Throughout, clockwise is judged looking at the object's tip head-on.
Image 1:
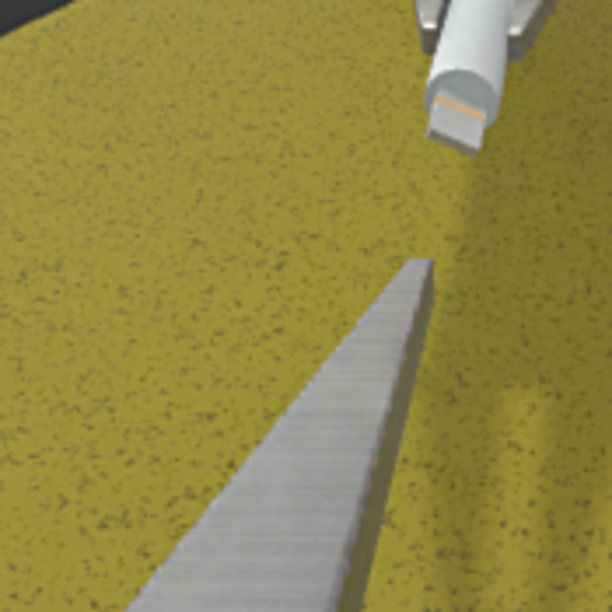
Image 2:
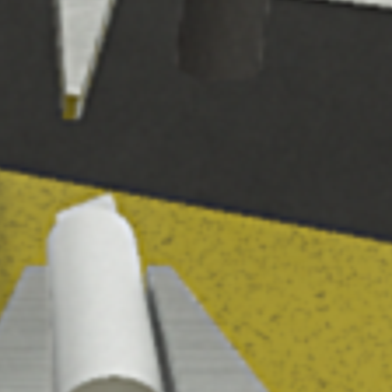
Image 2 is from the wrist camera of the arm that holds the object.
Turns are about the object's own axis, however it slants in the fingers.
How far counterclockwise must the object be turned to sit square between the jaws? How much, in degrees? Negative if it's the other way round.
23

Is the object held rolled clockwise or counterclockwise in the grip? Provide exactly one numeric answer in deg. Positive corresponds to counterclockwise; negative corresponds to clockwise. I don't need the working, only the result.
-23
